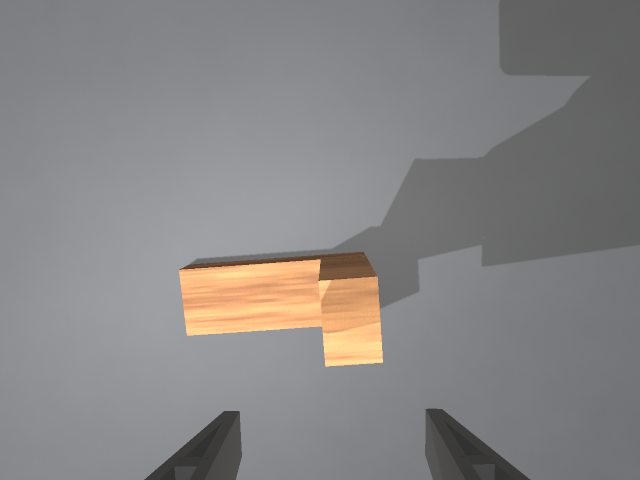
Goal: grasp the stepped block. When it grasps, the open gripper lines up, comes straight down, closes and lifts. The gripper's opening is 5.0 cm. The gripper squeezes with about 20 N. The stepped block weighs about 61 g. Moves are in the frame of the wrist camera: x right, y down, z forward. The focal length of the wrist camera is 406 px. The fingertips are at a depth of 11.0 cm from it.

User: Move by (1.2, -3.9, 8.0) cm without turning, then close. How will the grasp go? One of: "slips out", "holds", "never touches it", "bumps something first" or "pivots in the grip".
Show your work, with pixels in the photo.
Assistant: Open fingertips: (299, 270) and (406, 268)
Their height above the table: 4.2 cm
Way in: clear.
The fingers overlap it by 2.4 cm from their tips.
Width at the pads: 2.4 cm
Once gripped, the pads press on it head-on.
Weight: about 61 g
Center of mass: (305, 297), 2.8 cm horizontally from the middle of where it's gripped
The pads can hold that.
Answer: holds

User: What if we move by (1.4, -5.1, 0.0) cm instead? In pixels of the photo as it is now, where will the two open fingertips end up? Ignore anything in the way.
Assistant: (290, 248) and (475, 244)

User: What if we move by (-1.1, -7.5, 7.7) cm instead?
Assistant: (250, 192) and (358, 189)

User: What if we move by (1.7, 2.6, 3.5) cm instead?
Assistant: (305, 460) and (446, 459)

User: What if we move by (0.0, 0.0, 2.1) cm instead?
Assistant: (253, 403) and (408, 401)
